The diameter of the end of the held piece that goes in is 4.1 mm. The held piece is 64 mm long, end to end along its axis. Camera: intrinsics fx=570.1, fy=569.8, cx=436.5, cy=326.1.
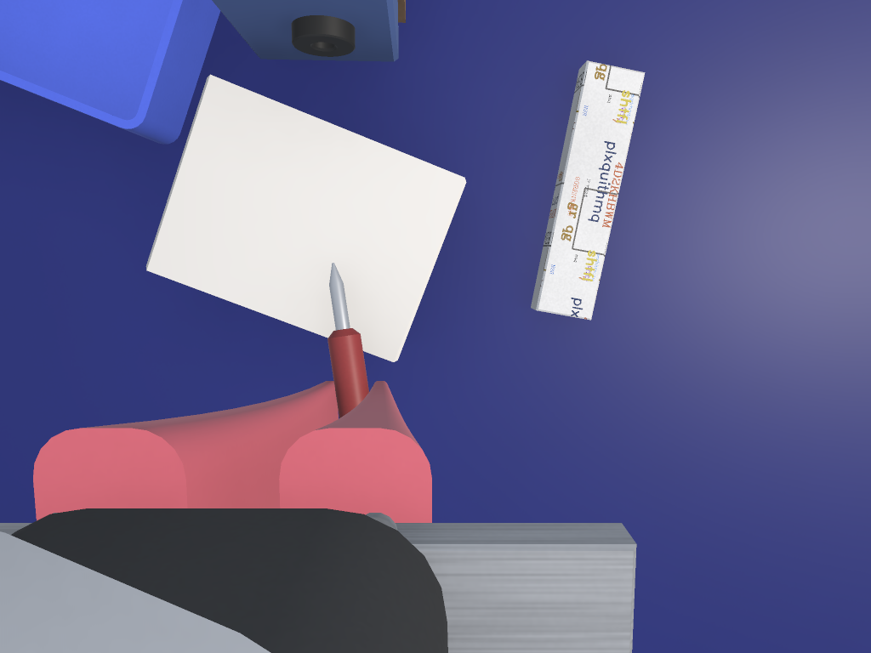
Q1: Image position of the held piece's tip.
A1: (333, 262)

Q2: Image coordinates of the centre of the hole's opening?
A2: (323, 46)

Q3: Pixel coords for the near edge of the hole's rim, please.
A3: (323, 43)

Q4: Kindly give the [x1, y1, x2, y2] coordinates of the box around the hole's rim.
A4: [312, 43, 335, 50]

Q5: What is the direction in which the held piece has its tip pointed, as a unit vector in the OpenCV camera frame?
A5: [-0.15, -0.99, 0.00]

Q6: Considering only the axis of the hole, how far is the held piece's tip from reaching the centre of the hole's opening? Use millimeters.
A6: 57.9 mm

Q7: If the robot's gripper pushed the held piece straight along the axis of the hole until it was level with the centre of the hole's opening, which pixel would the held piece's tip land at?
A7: (329, 50)

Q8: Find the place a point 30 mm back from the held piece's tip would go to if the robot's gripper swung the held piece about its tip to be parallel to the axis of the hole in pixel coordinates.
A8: (334, 365)

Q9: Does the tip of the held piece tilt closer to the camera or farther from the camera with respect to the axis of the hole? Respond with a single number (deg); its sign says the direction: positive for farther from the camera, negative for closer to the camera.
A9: 9

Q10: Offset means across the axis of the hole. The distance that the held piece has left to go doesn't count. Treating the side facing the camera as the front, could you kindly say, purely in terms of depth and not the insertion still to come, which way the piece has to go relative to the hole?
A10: Toward the front

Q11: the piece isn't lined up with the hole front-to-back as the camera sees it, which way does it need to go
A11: forward, toward the camera

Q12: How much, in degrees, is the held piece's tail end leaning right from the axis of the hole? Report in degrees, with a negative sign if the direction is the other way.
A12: 7

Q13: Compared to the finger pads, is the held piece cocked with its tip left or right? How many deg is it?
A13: Left, 9°
